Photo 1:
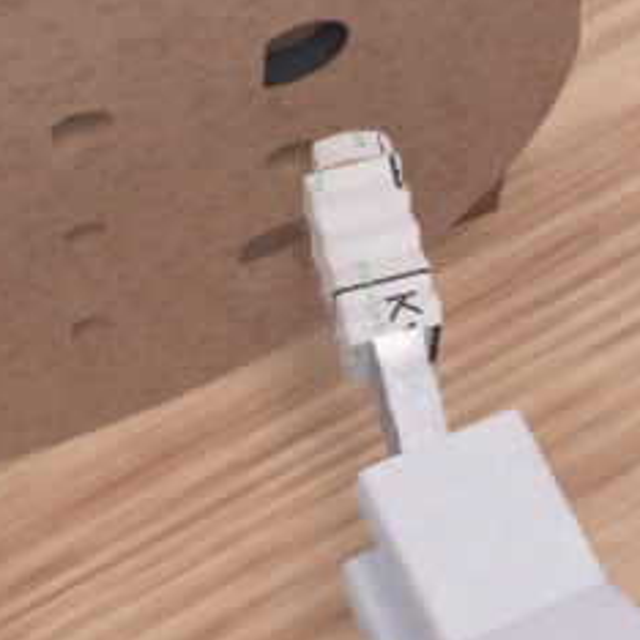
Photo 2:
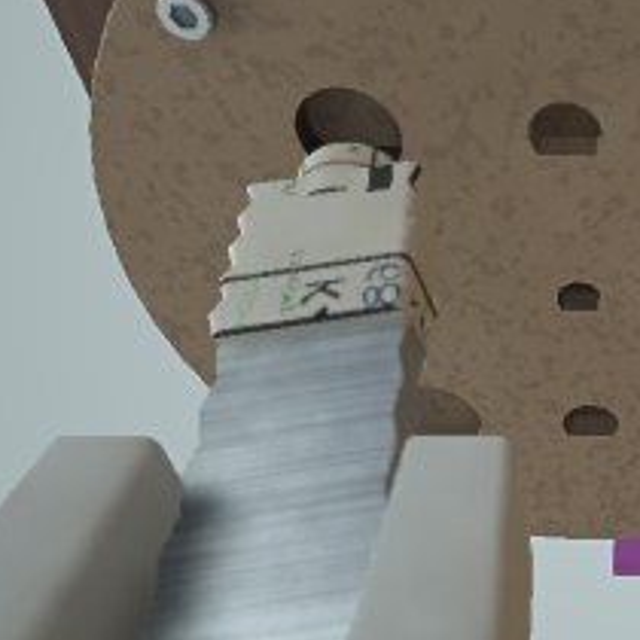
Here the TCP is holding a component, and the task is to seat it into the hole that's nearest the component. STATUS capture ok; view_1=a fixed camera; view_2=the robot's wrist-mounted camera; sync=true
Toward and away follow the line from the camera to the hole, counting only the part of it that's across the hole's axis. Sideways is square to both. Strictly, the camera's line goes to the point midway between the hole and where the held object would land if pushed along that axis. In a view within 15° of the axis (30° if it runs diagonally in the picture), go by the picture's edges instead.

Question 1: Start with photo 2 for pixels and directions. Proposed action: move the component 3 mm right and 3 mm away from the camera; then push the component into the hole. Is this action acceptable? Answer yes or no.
No. That move goes the wrong way. Tilt the component's back end 11° left and 3° toward the camera, pivoting on its tip. Roll it 5° clockwise, as seen from its back end. Shift the component 3 mm left and 3 mm away from the camera. Then guide it straight in.
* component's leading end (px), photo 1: (339, 150)
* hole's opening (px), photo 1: (296, 54)
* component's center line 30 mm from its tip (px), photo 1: (400, 377)
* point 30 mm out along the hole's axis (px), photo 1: (394, 253)
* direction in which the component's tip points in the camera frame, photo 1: [-0.25, -0.88, 0.40]
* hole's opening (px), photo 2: (349, 135)
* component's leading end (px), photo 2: (354, 180)
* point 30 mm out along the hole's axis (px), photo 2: (270, 270)
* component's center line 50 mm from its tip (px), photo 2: (289, 557)
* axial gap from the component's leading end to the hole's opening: 13 mm
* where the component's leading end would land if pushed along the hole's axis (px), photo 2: (380, 131)
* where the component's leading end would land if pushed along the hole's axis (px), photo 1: (300, 69)

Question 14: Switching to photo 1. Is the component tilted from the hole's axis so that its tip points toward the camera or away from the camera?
toward

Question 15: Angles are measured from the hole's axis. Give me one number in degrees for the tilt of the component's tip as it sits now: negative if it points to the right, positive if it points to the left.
-11°

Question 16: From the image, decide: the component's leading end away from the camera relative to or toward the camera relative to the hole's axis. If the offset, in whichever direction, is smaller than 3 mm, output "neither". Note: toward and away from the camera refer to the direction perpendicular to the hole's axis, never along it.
away
